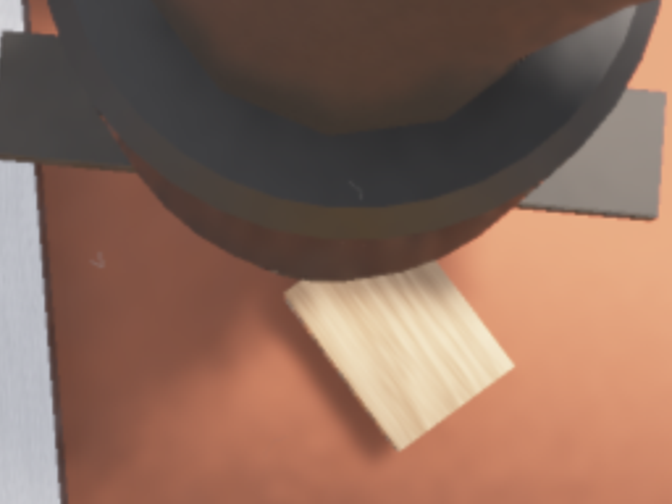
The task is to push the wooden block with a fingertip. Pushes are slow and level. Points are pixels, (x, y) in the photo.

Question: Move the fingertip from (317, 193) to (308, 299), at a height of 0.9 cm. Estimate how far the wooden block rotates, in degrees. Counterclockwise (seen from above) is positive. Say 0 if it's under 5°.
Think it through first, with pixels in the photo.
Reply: In the photo, it goes mostly down.
The center of mass is at (395, 331).
The push's line passes left of the center of mass.
Pushing down, left of the center of mass, turns it counterclockwise.
Answer: 28
